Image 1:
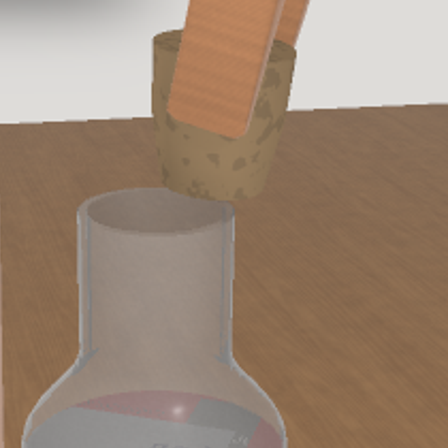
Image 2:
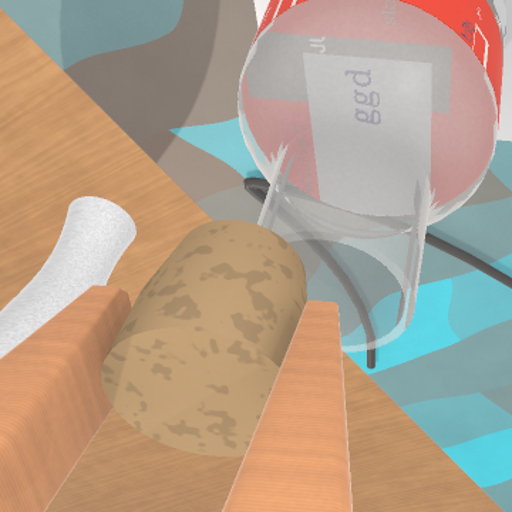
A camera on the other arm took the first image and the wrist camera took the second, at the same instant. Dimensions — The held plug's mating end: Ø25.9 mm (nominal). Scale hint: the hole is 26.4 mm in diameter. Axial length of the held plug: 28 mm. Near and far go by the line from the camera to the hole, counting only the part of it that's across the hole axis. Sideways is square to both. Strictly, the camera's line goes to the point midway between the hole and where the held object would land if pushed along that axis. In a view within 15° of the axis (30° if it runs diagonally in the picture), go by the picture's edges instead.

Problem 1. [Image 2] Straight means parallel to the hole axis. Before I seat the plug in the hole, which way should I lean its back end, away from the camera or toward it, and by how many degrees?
Away from the camera, by 5 degrees.

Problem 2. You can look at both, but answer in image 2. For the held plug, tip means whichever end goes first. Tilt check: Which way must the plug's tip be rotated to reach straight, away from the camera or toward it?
The tip must be rotated 5° toward the camera.

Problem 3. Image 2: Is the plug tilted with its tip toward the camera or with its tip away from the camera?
It's tilted 5° with its tip away from the camera.

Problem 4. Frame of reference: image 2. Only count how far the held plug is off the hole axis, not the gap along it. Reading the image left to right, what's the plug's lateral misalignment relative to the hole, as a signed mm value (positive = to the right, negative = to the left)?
-14.7 mm

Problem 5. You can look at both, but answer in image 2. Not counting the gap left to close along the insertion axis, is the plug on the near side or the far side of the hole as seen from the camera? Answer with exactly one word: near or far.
near

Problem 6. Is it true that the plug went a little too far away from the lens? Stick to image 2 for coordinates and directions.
No

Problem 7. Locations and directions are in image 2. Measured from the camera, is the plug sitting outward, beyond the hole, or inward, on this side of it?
Inward
